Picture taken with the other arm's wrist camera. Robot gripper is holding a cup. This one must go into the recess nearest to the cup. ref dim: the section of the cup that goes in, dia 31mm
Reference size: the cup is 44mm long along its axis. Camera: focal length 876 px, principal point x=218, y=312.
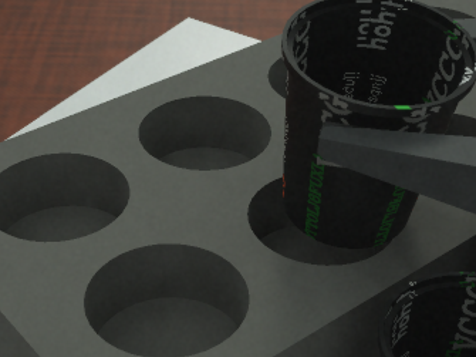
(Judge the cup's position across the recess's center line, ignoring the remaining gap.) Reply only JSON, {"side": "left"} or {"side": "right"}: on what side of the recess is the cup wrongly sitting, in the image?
{"side": "right"}

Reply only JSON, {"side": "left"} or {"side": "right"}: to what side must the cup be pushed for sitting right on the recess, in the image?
{"side": "left"}

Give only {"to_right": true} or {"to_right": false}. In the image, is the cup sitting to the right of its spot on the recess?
{"to_right": true}

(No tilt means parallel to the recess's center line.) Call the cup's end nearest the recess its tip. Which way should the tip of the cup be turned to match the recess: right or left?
Right

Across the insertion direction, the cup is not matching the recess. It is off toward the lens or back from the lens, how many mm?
Back from the lens, 3 mm.

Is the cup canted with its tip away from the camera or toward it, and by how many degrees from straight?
Tip away from the camera, 6°

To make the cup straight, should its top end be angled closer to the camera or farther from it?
It should be angled farther from the camera.

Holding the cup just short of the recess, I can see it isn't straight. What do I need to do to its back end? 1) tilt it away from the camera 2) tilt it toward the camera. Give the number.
1
